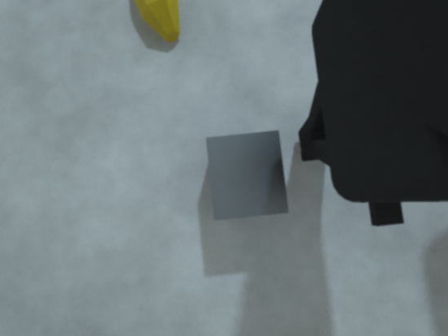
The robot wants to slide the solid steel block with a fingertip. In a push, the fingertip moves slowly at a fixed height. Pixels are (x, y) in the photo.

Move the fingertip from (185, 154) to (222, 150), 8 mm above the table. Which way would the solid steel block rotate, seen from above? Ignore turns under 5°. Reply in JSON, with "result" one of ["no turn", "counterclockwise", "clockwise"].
{"result": "clockwise"}
